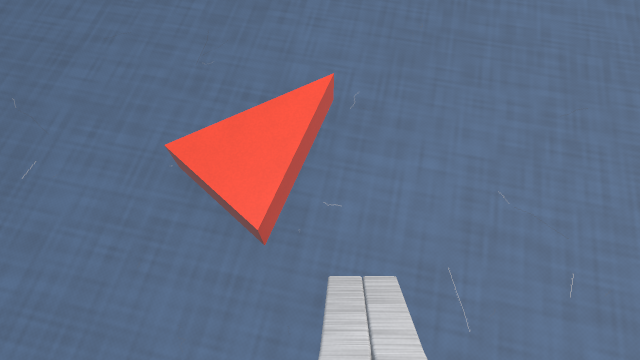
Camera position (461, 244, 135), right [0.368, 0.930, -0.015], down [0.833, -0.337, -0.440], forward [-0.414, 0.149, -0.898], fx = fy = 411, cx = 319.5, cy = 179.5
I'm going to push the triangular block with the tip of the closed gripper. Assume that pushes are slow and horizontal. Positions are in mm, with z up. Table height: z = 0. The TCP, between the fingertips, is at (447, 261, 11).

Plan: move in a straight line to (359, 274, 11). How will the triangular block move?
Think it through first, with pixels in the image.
The push goes from (361, 308) to (297, 74).
In the image, it goes mostly up.
The center of mass is at (257, 156). Projected to the push's height, it's at (256, 151).
The push's line passes right of the center of mass.
Pushing up, right of the center of mass, turns it counterclockwise.
Answer: It slides, and turns counterclockwise by about 25° (seen from above).
